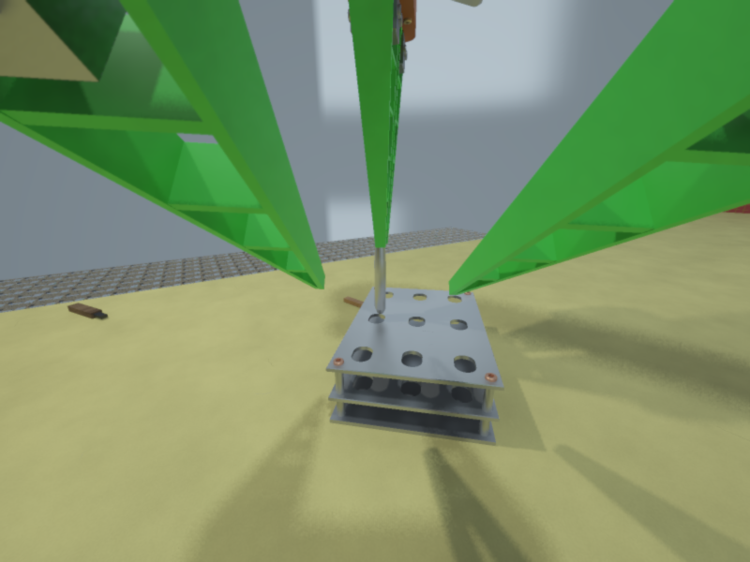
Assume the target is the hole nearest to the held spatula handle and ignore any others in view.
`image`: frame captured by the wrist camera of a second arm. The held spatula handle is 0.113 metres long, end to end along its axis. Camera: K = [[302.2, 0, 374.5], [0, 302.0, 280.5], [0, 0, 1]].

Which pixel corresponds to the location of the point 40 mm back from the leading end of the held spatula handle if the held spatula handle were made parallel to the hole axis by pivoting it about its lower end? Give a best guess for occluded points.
(379, 257)

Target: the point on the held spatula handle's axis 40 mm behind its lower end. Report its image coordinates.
(380, 257)

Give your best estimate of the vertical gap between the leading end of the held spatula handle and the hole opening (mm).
5.4 mm

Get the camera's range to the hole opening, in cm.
22.1 cm

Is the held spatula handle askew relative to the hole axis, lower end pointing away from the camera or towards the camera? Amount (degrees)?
towards, 1°

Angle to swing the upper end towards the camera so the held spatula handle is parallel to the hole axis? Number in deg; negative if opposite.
+1

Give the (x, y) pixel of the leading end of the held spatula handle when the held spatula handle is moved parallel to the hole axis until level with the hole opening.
(380, 318)

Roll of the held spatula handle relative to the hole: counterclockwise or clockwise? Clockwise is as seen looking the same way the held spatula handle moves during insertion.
counterclockwise

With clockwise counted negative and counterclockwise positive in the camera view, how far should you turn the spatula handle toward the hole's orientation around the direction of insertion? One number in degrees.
-15°

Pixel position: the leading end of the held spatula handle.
(380, 311)

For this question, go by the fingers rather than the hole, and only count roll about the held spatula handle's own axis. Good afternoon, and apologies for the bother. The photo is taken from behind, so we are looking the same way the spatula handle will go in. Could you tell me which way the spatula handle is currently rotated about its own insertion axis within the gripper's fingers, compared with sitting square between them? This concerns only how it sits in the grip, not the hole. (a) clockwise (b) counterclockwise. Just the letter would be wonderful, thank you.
b

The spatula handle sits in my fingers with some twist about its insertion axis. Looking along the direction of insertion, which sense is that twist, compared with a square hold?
Counterclockwise

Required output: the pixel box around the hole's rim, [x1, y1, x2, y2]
[368, 313, 385, 323]

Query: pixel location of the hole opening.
(376, 318)

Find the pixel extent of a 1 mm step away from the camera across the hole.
0.6

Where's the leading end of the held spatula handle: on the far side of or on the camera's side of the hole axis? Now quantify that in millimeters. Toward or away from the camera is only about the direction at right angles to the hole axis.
0.0 mm
